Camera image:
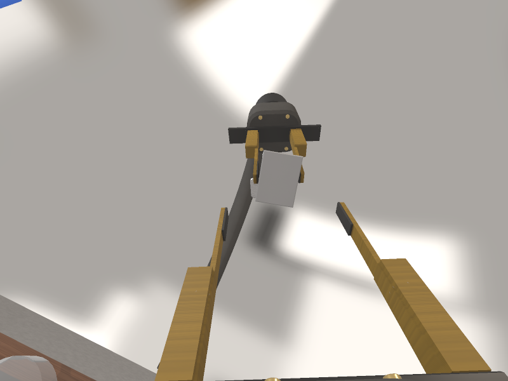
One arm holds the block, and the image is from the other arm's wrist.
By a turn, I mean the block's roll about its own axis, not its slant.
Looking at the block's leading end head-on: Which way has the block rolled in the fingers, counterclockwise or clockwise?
Clockwise
